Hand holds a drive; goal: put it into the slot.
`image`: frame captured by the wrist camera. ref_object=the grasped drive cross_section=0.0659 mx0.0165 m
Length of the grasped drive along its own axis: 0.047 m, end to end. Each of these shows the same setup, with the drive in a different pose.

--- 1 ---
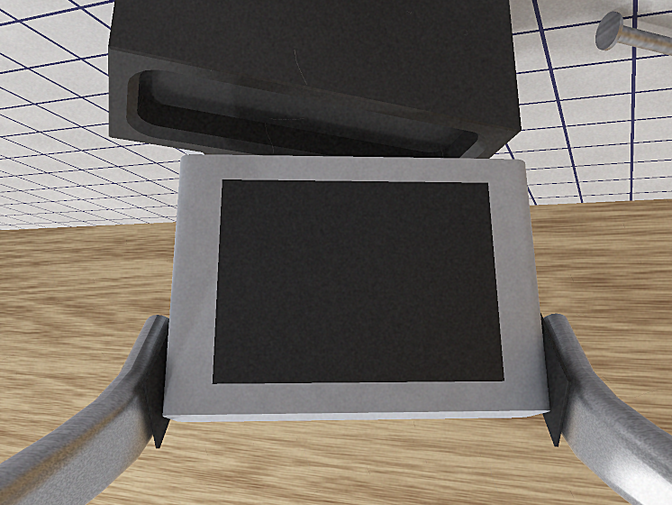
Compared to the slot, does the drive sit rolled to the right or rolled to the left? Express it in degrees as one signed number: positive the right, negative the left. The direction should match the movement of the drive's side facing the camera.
-16
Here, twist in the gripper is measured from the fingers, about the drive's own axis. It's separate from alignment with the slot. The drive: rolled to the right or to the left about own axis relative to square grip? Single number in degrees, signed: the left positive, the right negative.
-4
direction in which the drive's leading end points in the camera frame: [-0.02, -0.96, 0.29]

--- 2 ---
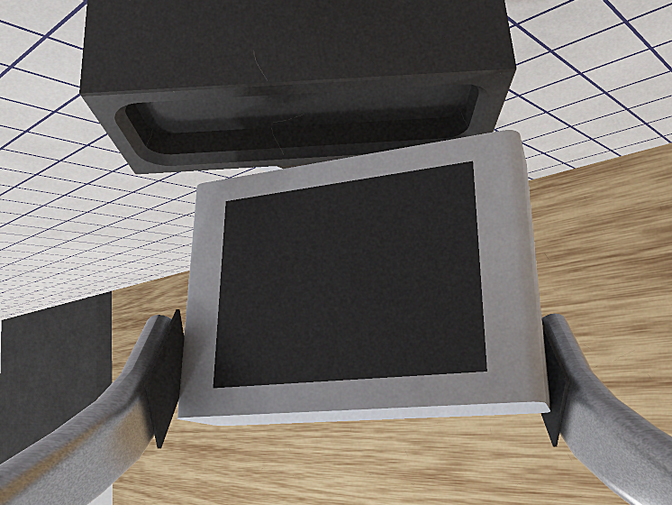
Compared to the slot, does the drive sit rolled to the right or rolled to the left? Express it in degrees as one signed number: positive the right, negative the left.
-20
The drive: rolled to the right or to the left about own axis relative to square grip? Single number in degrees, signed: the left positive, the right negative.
20
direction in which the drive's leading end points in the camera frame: [0.00, -0.95, 0.32]

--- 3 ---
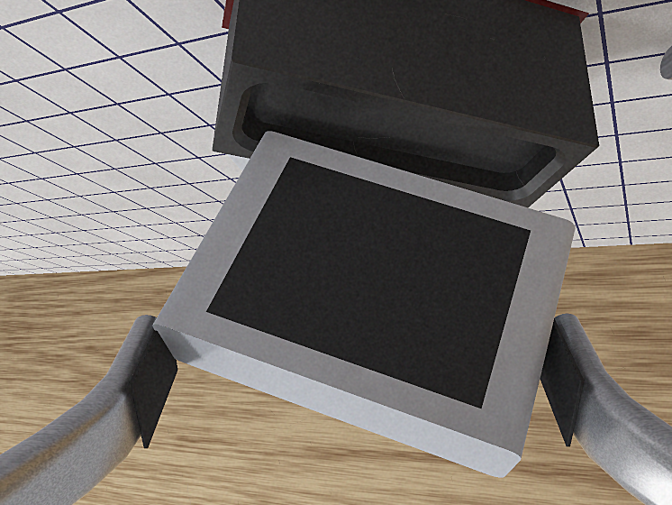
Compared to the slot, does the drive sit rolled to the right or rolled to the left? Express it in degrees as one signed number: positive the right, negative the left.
-18
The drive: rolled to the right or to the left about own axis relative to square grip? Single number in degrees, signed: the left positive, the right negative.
-1
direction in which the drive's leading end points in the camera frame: [0.34, -0.81, 0.48]

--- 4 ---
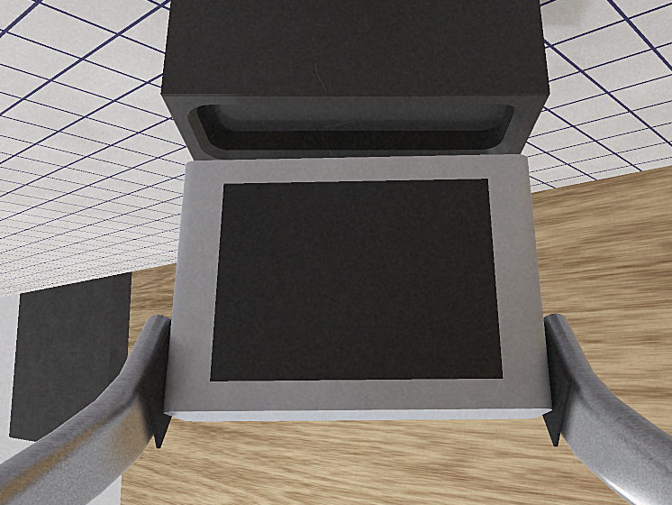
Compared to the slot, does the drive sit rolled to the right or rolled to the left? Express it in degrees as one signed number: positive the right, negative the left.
-2
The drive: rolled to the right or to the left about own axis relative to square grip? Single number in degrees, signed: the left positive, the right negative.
2
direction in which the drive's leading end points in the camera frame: [0.00, -0.95, 0.32]

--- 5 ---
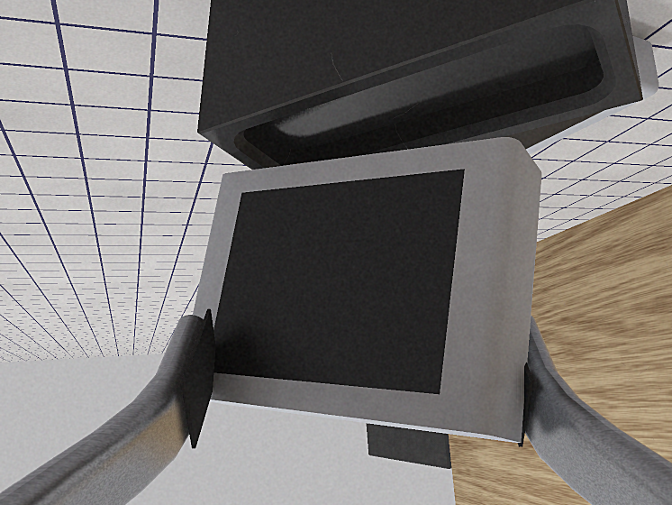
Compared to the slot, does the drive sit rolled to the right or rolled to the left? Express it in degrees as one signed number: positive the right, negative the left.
-2
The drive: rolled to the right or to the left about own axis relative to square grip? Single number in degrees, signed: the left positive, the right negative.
32
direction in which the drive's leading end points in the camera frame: [0.14, -0.96, 0.26]

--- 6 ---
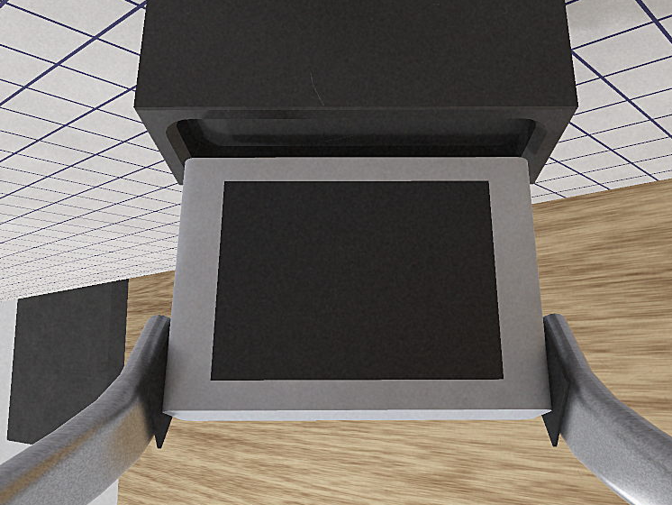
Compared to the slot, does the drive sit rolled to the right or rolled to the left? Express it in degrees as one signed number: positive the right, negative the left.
0
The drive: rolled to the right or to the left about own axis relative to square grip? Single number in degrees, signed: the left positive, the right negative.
0
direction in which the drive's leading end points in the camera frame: [0.00, -0.95, 0.32]

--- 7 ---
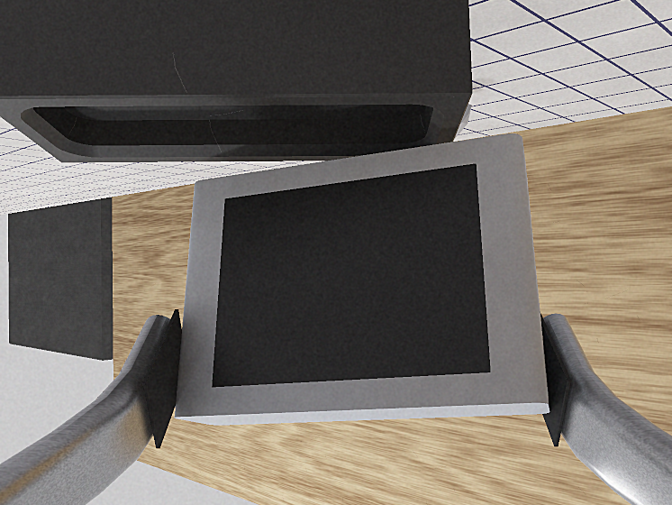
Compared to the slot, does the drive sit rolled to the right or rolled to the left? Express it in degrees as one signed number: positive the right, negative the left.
-17
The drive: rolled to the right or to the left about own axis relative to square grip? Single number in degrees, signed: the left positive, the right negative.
17
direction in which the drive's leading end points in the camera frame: [0.00, -0.95, 0.32]

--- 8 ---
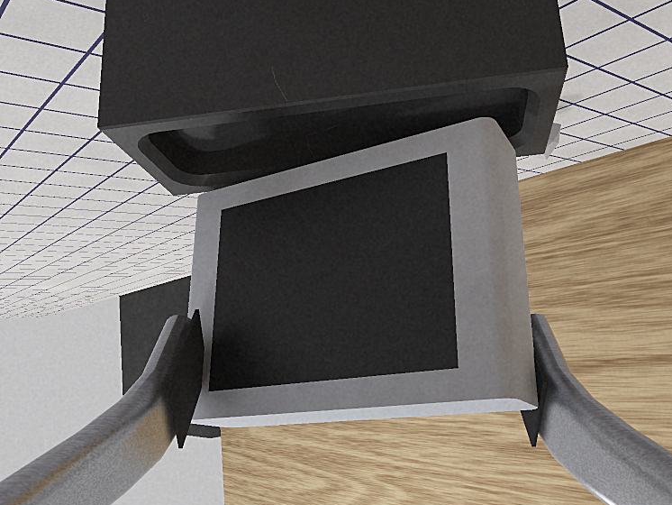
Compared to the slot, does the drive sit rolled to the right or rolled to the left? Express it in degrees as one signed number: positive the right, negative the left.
-20
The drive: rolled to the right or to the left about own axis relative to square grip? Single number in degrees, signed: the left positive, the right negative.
29
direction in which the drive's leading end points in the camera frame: [0.00, -0.95, 0.32]
